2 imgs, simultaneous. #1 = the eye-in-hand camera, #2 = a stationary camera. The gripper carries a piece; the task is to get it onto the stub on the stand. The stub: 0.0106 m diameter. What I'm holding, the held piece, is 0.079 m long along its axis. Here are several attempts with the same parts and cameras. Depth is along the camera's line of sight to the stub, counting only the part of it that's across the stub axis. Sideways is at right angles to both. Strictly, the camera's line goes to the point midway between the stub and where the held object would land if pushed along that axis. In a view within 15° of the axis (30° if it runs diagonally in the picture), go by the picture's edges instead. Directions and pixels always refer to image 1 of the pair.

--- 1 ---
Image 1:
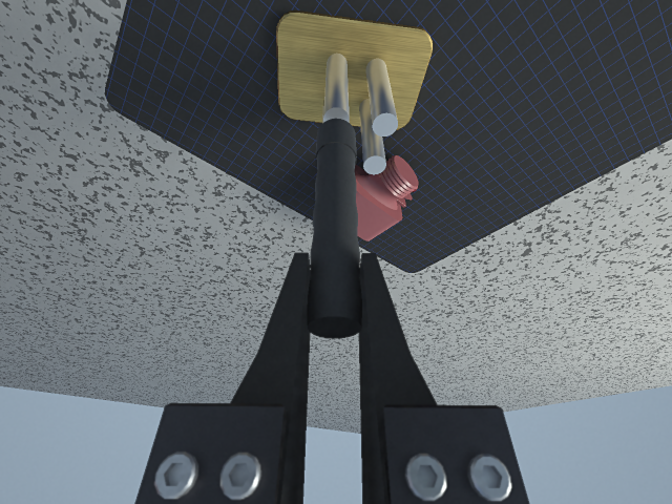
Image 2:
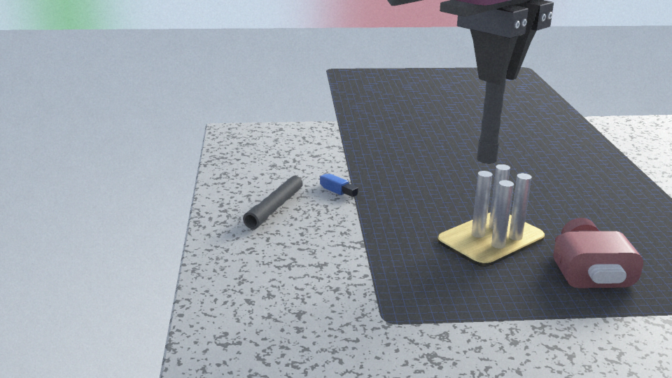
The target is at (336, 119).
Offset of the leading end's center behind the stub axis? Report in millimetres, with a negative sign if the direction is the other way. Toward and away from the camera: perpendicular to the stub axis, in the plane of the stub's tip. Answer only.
0
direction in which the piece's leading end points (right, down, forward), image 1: [0.01, -0.80, 0.61]
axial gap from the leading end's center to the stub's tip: 12 mm

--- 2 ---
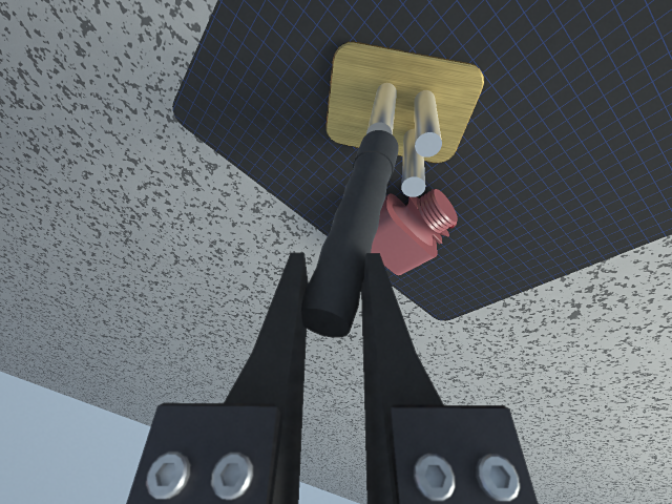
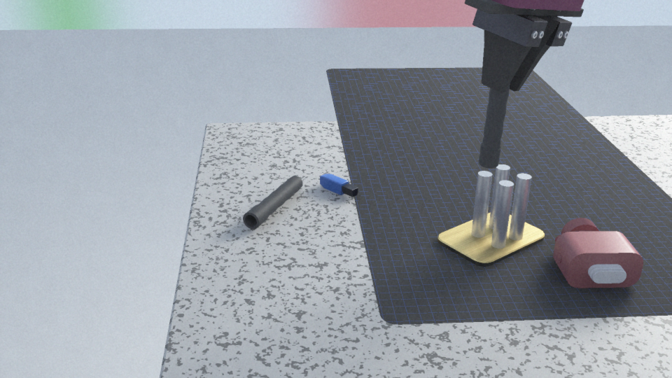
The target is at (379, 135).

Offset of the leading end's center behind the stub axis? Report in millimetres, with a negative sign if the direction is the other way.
+1
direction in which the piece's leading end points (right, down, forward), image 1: [0.25, -0.73, 0.63]
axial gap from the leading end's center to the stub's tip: 9 mm

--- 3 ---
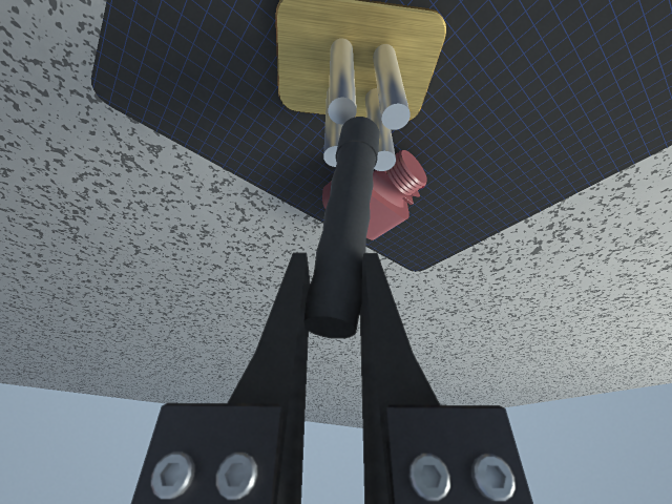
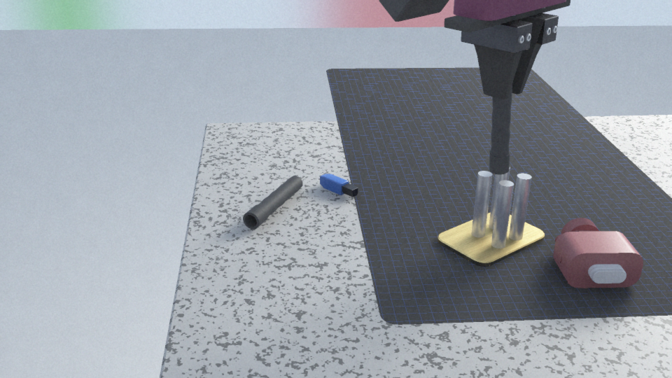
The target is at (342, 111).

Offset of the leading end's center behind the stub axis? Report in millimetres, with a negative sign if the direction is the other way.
+8
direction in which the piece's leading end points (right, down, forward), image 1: [0.14, -0.80, 0.59]
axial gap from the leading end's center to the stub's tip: 4 mm

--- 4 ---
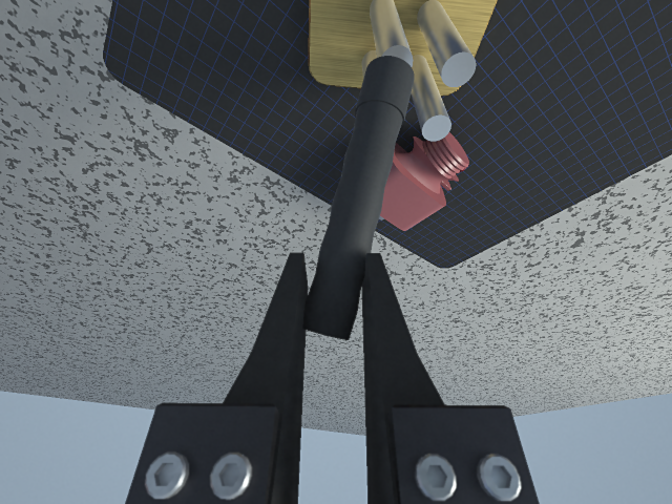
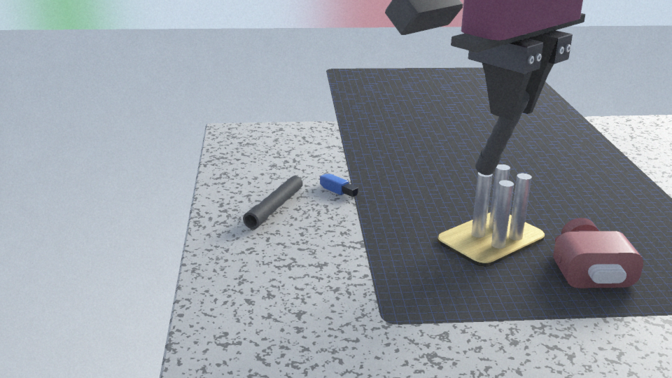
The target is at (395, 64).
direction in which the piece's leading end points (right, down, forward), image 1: [0.25, -0.95, 0.19]
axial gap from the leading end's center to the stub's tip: 6 mm
